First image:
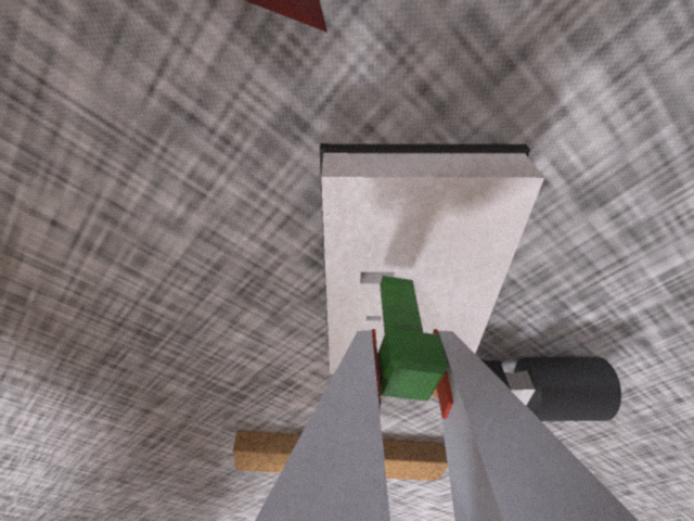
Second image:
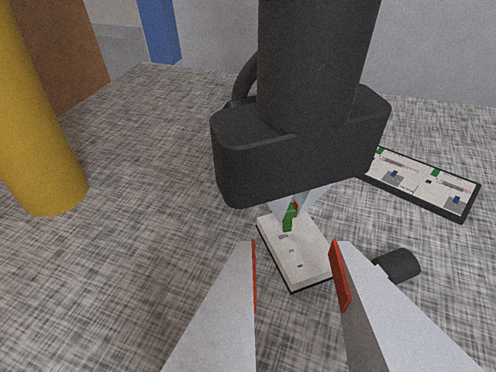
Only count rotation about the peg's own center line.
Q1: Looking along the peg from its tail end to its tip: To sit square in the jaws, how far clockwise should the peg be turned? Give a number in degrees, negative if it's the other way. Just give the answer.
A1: -10

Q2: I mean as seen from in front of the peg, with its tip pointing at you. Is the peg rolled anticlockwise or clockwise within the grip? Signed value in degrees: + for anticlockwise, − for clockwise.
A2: 10

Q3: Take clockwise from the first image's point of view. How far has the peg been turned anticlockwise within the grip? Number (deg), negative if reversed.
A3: -10

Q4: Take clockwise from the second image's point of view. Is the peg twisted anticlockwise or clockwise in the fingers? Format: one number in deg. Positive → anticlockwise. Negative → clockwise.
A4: -10
